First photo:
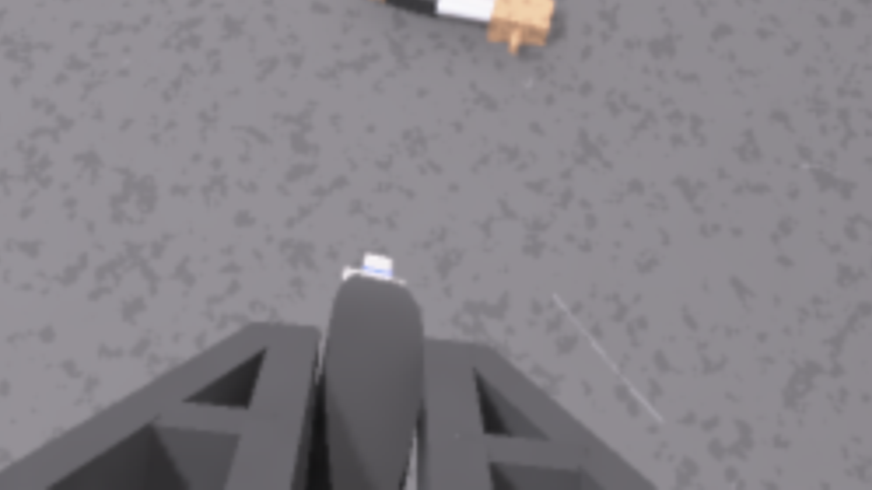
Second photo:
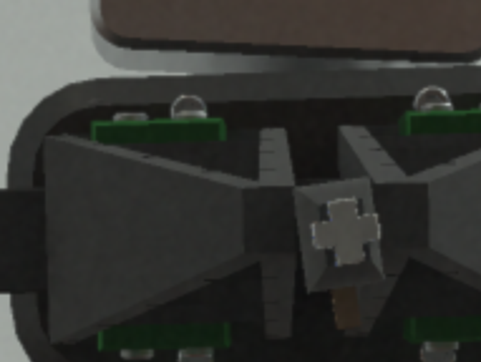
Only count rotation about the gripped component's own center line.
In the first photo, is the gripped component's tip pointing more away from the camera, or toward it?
away
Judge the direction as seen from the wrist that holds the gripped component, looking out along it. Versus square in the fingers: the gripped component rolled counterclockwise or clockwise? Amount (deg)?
clockwise, 7 degrees
